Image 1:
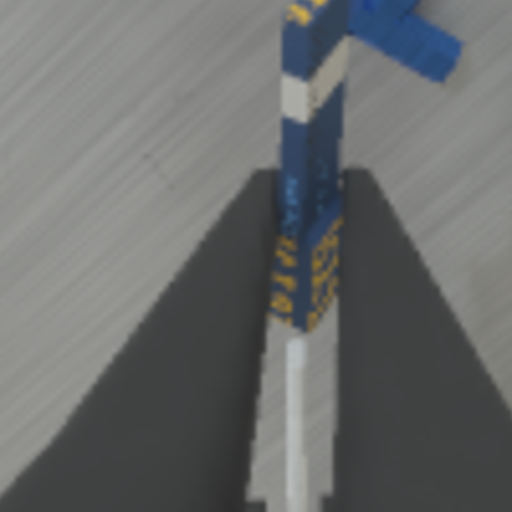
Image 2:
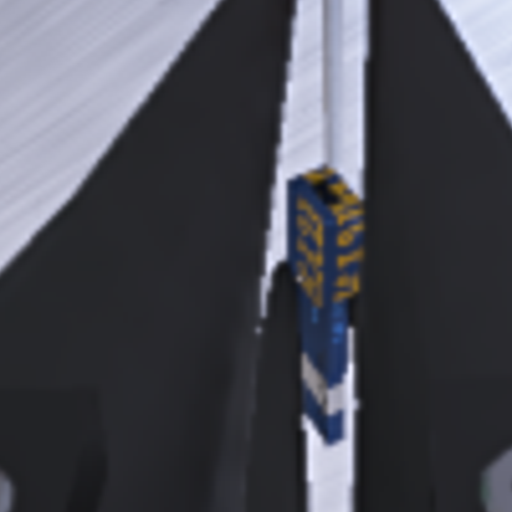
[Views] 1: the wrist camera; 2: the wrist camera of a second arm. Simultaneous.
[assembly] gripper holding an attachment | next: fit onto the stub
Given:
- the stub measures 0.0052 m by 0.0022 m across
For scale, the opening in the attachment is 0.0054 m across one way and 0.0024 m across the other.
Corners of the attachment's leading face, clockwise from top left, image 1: [299, 257], [349, 278], [311, 336], [259, 314]
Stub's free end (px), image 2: [333, 152]
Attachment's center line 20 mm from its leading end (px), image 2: [323, 302]
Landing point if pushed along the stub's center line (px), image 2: [325, 152]
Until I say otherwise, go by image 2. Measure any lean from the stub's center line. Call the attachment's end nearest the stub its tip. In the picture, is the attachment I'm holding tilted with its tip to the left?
No
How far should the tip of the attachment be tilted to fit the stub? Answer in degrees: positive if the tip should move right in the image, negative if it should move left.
-2°
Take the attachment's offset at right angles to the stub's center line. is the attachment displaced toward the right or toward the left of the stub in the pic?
toward the left
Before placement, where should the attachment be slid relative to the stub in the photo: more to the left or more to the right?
It should be slid more to the right.
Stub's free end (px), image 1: [296, 353]
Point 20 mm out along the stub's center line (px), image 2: [334, 242]
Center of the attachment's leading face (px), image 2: [325, 192]
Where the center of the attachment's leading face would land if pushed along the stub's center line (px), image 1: [305, 352]
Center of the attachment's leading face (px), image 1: [305, 296]
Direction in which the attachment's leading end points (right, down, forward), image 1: [-0.09, 0.73, 0.68]
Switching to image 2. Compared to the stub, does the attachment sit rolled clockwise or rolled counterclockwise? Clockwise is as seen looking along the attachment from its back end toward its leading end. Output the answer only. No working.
Clockwise
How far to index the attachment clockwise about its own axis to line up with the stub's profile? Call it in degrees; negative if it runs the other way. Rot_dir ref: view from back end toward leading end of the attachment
-26
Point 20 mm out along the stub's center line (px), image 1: [295, 217]
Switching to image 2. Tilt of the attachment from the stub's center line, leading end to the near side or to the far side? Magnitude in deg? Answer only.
12° to the far side
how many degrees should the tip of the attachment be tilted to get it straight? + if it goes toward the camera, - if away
+12°
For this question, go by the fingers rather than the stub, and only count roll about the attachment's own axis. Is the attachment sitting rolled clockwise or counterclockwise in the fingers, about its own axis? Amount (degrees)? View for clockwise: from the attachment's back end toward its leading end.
27° clockwise
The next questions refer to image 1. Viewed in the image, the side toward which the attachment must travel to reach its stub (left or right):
Left
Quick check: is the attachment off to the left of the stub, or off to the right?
It's off to the right.
